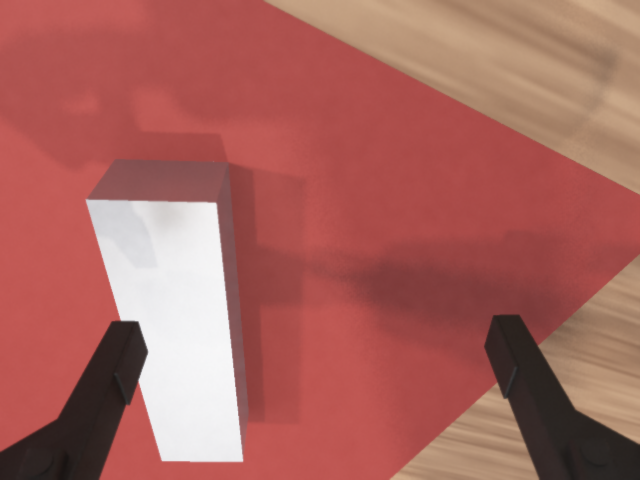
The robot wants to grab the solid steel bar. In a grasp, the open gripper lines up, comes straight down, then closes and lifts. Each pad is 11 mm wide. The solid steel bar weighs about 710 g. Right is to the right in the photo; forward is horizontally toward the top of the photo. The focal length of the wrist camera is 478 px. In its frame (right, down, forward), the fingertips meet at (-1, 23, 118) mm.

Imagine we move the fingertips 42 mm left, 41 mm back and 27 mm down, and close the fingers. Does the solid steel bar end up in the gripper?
Yes.

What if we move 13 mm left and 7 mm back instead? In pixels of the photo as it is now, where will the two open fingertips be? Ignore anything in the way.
(97, 355) and (431, 349)

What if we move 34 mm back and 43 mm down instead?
(199, 312) and (434, 308)

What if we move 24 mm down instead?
(167, 274) and (463, 269)
